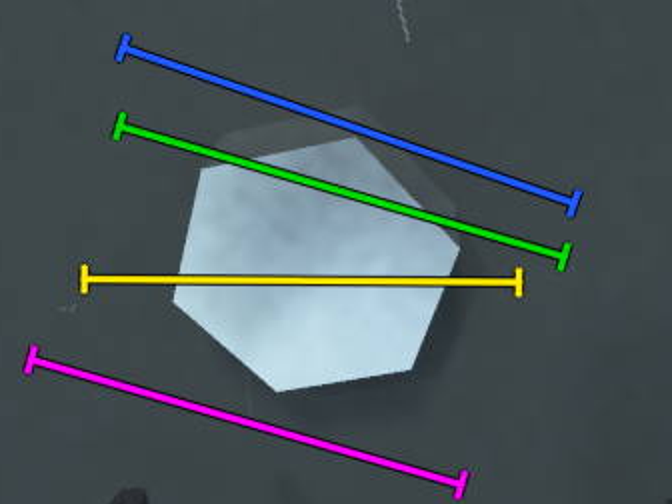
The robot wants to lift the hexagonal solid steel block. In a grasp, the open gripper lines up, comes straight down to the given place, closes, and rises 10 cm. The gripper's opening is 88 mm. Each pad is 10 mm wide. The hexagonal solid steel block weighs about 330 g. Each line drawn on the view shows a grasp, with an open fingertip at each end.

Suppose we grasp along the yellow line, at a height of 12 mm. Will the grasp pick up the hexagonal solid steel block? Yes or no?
Yes
